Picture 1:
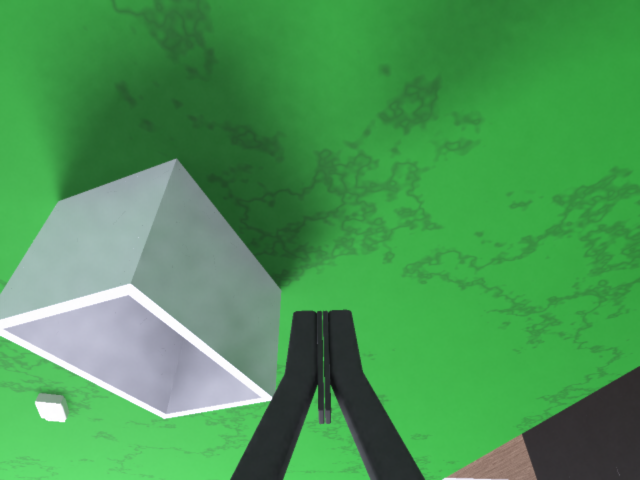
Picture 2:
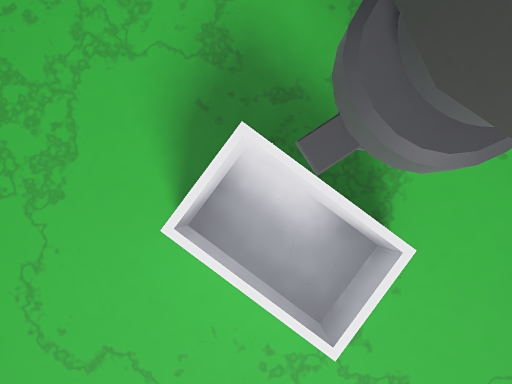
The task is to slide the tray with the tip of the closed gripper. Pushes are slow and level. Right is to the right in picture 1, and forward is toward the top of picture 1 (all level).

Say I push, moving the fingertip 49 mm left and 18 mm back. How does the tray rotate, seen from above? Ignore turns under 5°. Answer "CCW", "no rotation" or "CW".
no rotation

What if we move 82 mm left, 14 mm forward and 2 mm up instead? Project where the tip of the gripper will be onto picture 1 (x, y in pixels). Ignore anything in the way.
(56, 307)

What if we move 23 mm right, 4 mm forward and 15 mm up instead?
(398, 355)

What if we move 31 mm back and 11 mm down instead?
(321, 336)

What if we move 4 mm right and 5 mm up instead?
(334, 331)
